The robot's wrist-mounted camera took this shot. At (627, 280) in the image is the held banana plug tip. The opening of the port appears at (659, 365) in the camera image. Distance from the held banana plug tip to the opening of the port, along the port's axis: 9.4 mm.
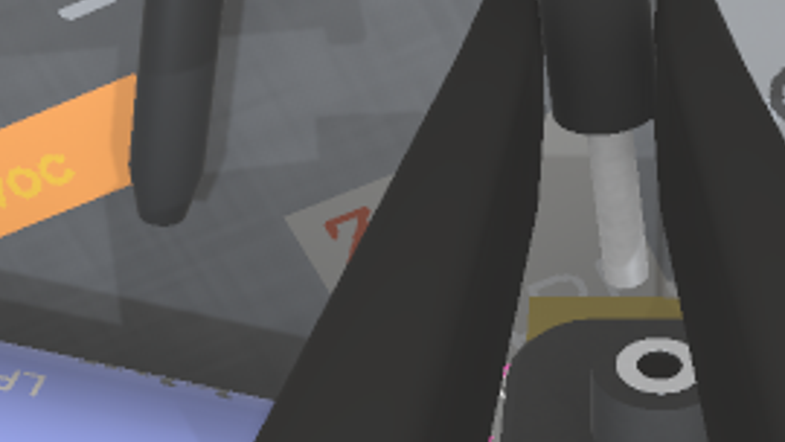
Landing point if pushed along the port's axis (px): (626, 364)
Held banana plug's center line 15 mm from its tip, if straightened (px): (628, 134)
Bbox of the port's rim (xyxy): [636, 351, 682, 380]
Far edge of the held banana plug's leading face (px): (627, 270)
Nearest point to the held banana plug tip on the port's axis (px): (661, 280)

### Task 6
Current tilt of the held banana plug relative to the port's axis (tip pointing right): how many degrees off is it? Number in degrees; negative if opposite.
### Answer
6.1
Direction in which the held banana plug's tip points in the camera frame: [0.11, 0.91, 0.41]
